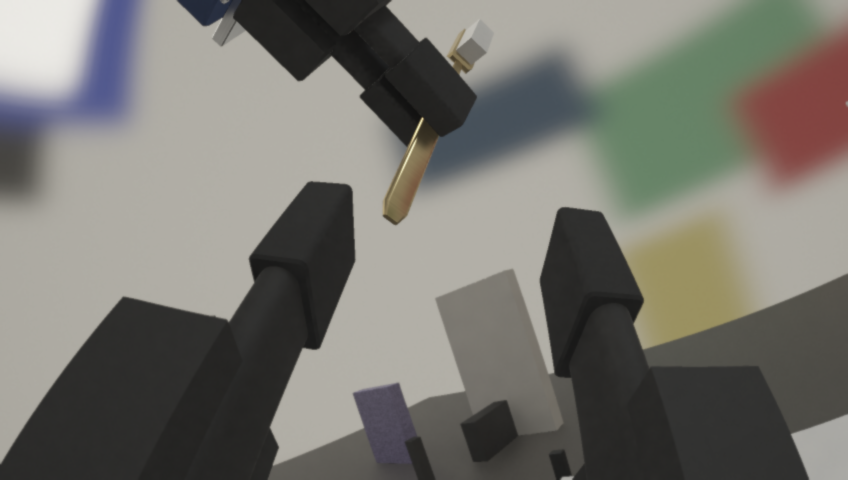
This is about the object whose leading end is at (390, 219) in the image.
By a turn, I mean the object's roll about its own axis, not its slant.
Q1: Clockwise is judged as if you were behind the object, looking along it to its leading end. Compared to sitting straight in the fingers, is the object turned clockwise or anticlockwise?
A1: clockwise
